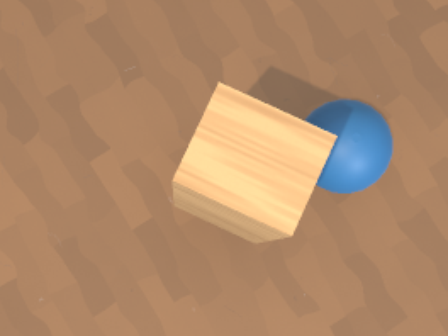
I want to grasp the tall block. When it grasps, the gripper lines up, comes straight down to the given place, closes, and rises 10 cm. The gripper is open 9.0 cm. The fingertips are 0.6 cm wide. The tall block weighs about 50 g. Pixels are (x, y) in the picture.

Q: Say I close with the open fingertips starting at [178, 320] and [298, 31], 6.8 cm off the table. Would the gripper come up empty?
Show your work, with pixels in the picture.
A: Way in: clear.
The fingers overlap it by 1.2 cm from their tips.
Width at the pads: 3.0 cm
Once gripped, the pads press on it head-on.
Weight: about 50 g
Center of mass: [240, 177], 0.2 cm horizontally from the middle of where it's gripped
The pads can hold that.
Answer: No
